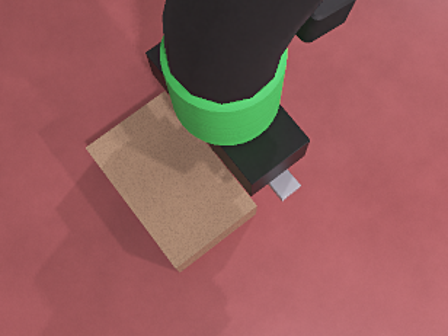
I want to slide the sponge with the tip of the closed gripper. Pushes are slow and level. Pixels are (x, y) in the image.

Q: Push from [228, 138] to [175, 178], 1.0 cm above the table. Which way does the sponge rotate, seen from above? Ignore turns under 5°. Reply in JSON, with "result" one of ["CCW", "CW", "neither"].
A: {"result": "neither"}
